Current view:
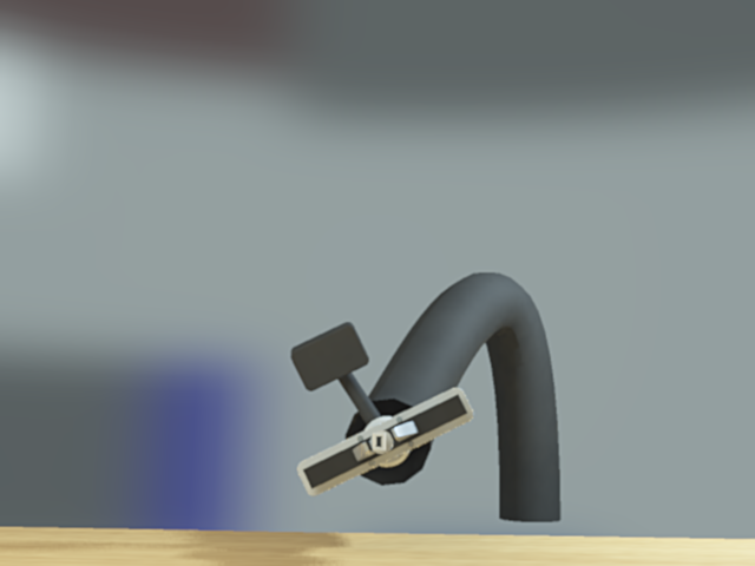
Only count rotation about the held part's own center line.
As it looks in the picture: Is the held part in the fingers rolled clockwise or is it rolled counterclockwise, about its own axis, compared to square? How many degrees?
27° clockwise

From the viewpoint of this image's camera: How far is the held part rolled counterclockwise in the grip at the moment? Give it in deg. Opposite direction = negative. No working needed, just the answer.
-27

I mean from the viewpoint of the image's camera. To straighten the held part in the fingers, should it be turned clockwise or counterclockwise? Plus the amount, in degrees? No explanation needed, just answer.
27° counterclockwise

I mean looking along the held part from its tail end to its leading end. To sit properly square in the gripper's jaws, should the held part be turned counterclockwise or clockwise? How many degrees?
27° clockwise
